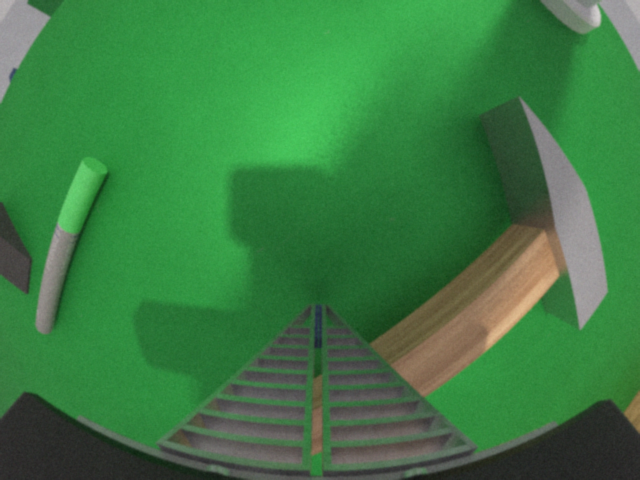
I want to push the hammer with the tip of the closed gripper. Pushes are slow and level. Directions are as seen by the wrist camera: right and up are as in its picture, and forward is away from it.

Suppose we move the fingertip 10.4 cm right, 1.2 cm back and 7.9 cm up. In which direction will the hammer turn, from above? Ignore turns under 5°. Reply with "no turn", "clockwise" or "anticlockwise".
clockwise
